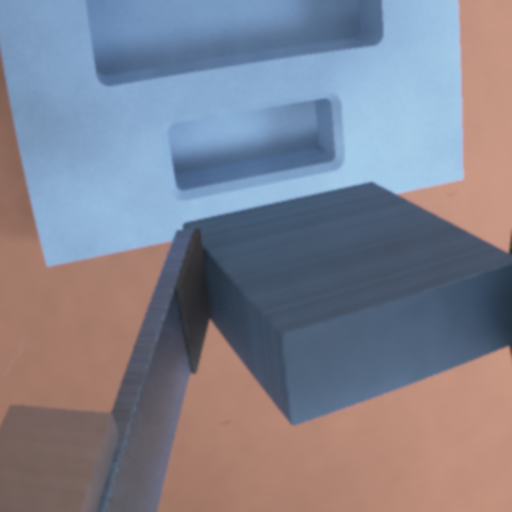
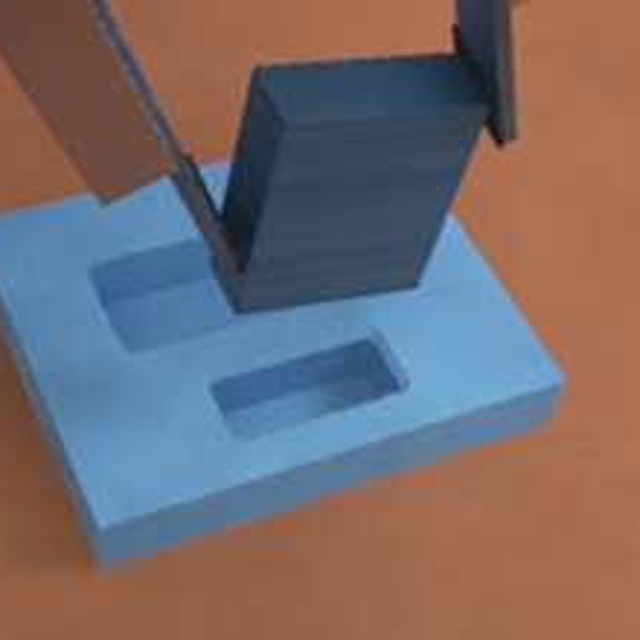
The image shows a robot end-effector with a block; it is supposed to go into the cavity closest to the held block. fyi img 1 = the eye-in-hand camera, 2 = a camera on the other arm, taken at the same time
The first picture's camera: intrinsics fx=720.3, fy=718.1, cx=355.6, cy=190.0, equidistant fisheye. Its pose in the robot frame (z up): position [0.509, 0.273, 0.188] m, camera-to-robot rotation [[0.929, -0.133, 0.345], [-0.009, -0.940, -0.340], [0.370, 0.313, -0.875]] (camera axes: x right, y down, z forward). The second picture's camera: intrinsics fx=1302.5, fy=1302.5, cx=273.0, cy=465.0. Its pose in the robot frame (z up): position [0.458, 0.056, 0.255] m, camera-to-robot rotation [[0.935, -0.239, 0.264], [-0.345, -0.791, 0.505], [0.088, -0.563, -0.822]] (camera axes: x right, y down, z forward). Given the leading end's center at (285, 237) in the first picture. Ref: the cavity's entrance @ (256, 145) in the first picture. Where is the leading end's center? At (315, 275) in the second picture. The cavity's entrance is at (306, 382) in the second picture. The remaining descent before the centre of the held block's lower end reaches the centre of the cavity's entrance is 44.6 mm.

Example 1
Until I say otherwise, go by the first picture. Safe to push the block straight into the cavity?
No. Swing the block's back end 7 degrees to the left, pivoting on its leading end. Twist it 2 degrees anticlockwise, as seen from its back end. Shift the block 5.7 mm to the right and 6.3 mm toward the top of the picture. Then guide it straight in.
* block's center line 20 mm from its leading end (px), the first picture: (331, 274)
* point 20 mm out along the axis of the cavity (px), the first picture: (277, 168)
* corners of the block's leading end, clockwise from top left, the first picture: (181, 222), (374, 180), (376, 249), (191, 297)
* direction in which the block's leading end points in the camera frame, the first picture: [-0.49, -0.28, 0.83]
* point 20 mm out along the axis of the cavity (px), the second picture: (316, 326)
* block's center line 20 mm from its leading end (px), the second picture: (339, 199)
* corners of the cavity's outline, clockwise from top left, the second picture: (206, 378), (371, 330), (404, 385), (235, 436)
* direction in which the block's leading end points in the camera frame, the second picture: [-0.20, 0.60, 0.77]
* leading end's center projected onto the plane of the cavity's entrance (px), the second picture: (292, 408)
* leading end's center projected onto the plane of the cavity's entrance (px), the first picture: (235, 171)
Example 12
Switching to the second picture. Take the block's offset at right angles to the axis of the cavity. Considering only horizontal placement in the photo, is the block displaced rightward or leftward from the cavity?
It's displaced leftward.
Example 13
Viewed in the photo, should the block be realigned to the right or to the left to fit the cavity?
Right
